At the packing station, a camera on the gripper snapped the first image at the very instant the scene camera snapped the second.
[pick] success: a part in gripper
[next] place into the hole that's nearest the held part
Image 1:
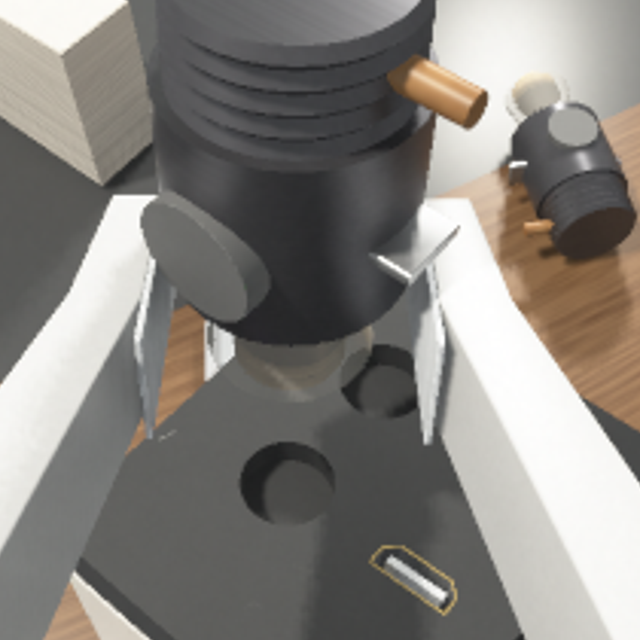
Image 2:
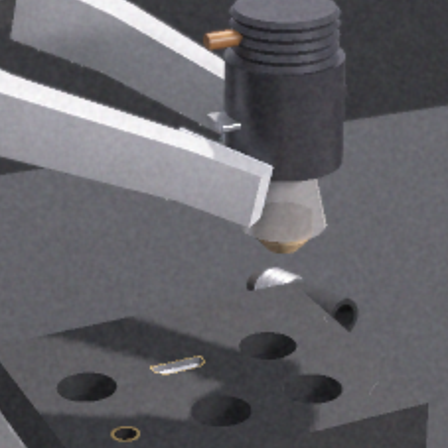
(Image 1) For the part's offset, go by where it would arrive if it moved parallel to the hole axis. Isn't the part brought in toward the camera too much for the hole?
No
